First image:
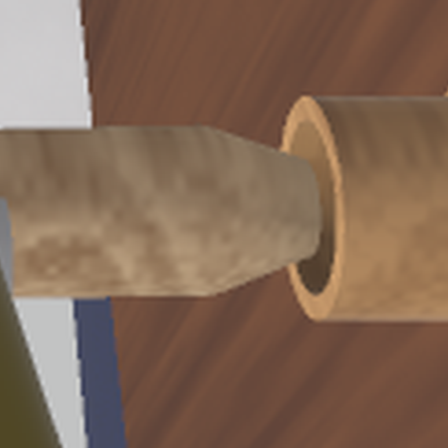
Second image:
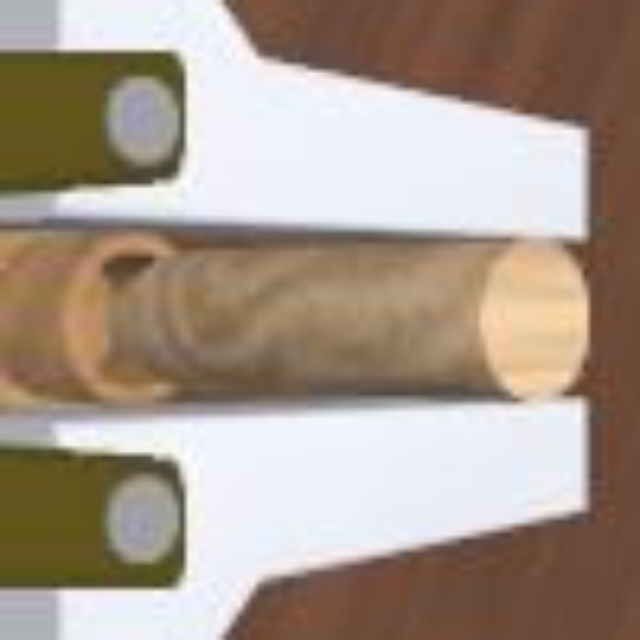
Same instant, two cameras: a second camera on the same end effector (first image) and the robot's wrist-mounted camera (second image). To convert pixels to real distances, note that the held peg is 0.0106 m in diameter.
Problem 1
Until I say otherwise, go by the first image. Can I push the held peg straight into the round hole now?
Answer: Yes. It's lined up and straight, so guide it straight in.
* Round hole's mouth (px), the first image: (310, 207)
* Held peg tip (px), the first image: (306, 207)
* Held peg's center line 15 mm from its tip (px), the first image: (70, 211)
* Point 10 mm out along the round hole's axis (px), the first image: (152, 207)
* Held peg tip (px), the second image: (137, 320)
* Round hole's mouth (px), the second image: (135, 320)
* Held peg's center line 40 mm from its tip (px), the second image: (511, 320)
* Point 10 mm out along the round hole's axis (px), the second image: (214, 322)
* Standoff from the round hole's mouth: 0.2 mm
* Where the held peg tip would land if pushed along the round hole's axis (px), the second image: (135, 319)
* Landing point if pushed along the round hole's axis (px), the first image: (310, 207)
